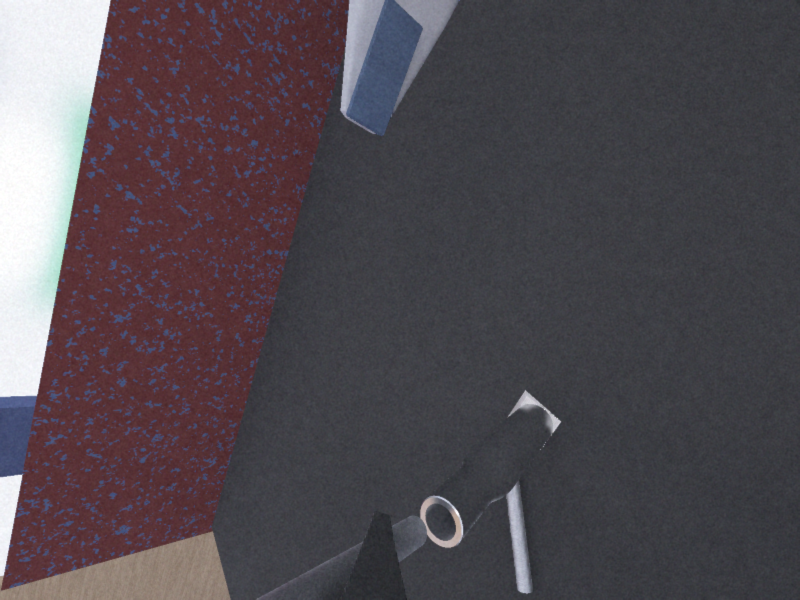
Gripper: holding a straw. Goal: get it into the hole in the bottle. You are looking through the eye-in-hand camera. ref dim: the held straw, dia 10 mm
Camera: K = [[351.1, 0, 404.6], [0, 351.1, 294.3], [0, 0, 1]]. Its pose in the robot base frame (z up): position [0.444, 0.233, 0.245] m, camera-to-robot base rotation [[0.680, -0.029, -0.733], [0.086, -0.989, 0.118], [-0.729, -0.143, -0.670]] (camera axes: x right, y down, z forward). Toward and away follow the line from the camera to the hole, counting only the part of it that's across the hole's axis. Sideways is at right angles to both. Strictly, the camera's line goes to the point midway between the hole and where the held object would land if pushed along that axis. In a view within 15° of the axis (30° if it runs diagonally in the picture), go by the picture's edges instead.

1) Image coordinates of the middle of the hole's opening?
(440, 522)

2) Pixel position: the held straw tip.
(414, 531)

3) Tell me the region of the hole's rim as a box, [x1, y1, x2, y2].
[425, 503, 455, 541]

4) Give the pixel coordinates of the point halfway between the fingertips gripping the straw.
(371, 545)

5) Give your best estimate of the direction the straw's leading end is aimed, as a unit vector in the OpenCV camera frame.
[0.48, 0.27, 0.83]

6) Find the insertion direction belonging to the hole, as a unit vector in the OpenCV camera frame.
[0.57, 0.02, 0.82]

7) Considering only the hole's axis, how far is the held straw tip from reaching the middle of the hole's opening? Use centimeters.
1.0 cm

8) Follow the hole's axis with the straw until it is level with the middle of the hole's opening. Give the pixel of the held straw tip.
(429, 516)

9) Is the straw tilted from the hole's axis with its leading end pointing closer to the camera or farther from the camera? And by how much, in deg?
Farther, 15 degrees

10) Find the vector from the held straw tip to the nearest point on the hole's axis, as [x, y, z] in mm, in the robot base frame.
[4.7, -0.3, -1.1]

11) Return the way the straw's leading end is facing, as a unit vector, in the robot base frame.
[-0.30, -0.13, -0.95]

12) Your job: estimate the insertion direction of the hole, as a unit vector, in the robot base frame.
[-0.22, 0.13, -0.97]
